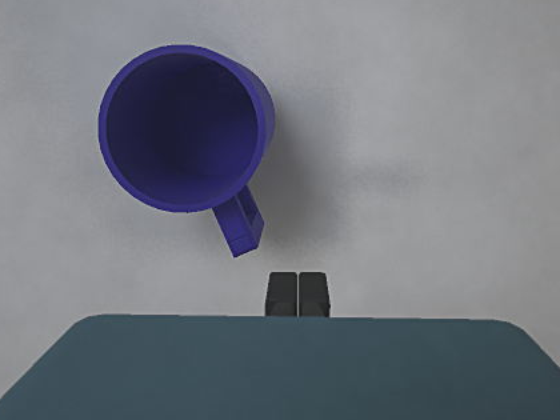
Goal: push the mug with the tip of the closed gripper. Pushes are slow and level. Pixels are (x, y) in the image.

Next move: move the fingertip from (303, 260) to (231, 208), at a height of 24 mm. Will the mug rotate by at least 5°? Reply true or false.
true
